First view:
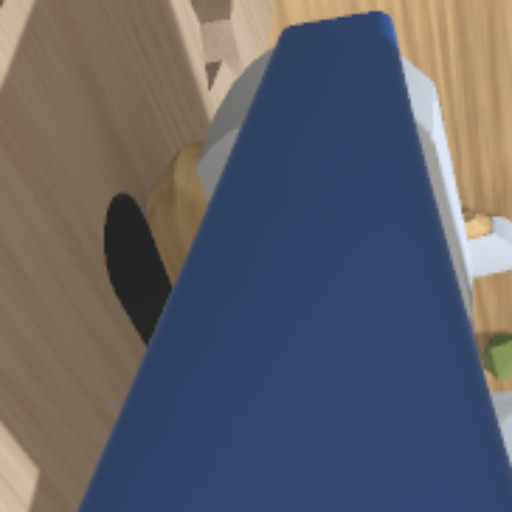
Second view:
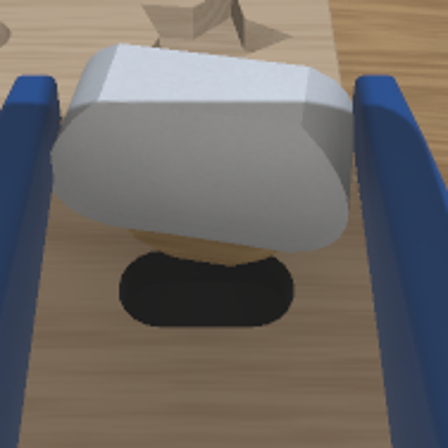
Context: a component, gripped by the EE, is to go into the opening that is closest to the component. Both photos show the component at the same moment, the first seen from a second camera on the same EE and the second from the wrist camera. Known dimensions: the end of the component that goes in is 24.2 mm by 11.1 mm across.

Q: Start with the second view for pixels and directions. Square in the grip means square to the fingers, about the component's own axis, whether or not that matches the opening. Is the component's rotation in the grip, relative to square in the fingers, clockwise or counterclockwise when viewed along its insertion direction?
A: Clockwise
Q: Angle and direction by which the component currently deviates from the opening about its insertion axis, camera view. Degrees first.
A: 10° clockwise
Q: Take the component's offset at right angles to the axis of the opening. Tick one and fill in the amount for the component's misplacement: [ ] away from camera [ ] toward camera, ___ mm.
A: Away from camera, 7 mm
